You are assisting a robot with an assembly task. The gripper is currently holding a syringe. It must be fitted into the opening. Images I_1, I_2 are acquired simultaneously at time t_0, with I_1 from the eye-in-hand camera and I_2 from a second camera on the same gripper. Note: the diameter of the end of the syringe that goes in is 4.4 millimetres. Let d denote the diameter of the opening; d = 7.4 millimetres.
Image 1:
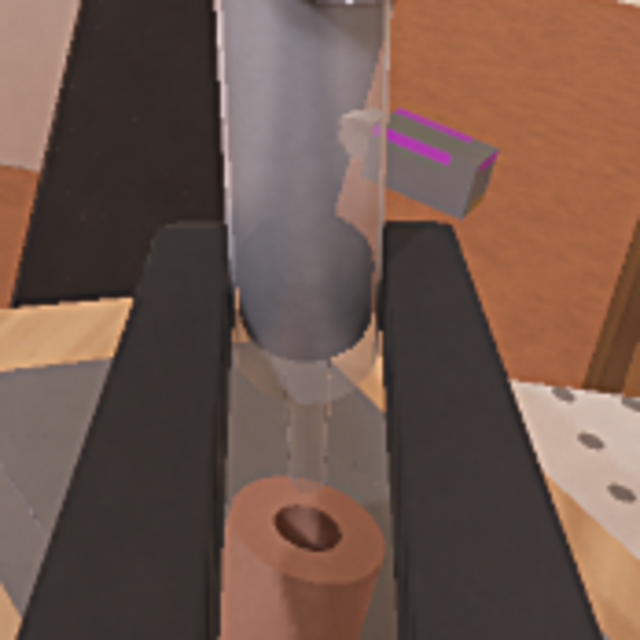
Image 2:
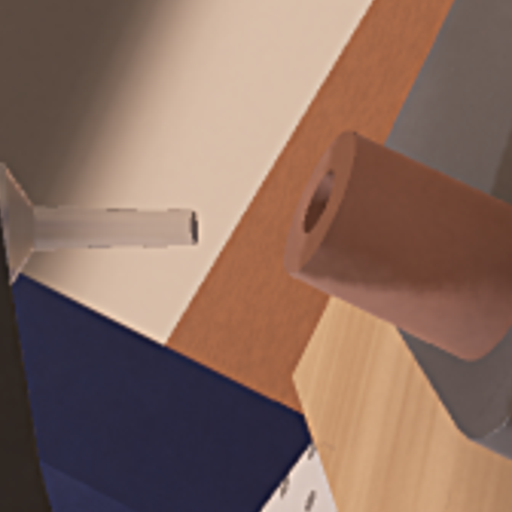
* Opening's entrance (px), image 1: (307, 527)
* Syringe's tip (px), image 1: (307, 477)
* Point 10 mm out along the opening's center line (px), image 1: (331, 446)
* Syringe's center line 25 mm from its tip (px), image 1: (306, 306)
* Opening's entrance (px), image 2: (318, 201)
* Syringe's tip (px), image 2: (194, 227)
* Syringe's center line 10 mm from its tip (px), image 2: (100, 228)
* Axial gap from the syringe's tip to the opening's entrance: 11.5 mm
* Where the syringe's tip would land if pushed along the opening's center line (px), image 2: (296, 277)
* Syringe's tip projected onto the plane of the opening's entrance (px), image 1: (278, 575)
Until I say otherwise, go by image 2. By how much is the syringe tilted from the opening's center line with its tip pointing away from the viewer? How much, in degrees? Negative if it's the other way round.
6
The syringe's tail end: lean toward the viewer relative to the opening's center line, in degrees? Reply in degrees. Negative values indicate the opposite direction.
6
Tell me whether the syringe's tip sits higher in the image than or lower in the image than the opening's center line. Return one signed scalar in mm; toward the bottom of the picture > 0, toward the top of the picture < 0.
8.3
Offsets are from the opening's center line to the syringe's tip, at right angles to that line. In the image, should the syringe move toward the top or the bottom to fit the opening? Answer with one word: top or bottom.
top
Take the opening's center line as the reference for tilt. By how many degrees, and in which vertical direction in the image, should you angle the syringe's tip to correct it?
25° down
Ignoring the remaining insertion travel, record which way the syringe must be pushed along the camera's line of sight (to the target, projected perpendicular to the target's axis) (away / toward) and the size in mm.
Away, 3.9 mm
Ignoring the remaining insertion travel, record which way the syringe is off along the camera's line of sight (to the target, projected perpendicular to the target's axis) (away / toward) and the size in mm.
Toward, 3.9 mm
